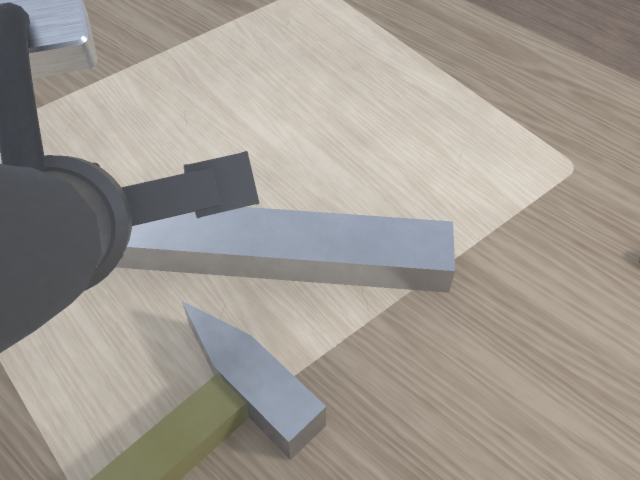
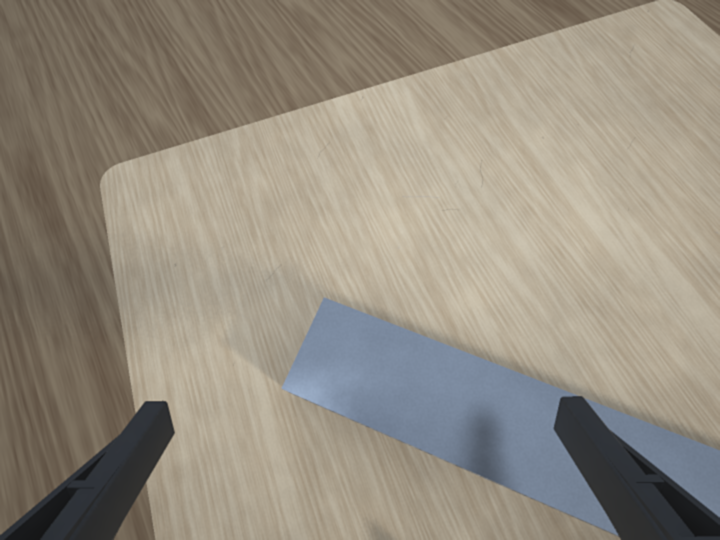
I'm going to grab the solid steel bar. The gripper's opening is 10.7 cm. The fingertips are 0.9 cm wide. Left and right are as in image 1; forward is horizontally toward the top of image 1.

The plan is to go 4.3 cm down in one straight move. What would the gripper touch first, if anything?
The solid steel bar
